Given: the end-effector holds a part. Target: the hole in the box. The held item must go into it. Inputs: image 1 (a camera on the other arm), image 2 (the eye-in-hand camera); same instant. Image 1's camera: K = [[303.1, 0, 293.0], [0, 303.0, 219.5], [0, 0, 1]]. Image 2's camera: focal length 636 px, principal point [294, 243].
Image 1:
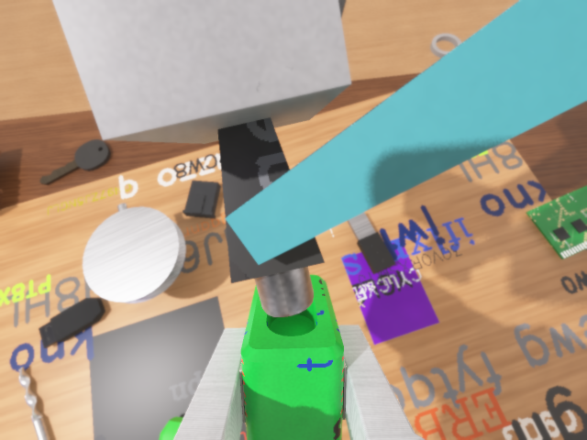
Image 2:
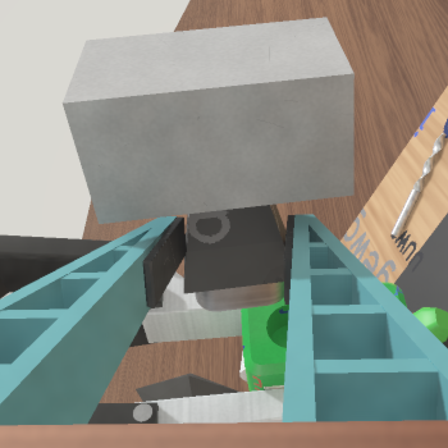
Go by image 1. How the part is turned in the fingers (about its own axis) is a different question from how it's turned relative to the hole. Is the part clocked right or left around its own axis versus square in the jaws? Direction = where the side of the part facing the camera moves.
right
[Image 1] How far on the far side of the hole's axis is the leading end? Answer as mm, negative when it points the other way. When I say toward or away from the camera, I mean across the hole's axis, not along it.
-17
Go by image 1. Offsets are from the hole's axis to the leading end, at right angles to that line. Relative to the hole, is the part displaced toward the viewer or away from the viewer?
Toward the viewer
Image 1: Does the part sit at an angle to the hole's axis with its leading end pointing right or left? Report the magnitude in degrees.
right, 11°
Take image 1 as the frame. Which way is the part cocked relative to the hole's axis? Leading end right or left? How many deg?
right, 11°
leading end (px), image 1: [288, 289]
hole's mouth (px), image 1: [291, 308]
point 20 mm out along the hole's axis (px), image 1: [290, 239]
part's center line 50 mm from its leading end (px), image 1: [224, 29]
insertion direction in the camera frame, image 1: [0.02, 0.97, 0.24]
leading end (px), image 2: [242, 294]
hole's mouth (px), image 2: [315, 323]
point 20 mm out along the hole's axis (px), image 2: [314, 274]
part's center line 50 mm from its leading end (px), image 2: [214, 95]
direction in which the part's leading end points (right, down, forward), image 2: [0.05, 0.79, 0.62]
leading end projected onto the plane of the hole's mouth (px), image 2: [248, 328]
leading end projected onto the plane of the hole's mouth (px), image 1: [289, 348]
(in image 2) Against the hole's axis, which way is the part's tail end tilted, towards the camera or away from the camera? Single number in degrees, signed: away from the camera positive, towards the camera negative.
11
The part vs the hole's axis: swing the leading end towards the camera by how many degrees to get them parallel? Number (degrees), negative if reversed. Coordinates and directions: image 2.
-11
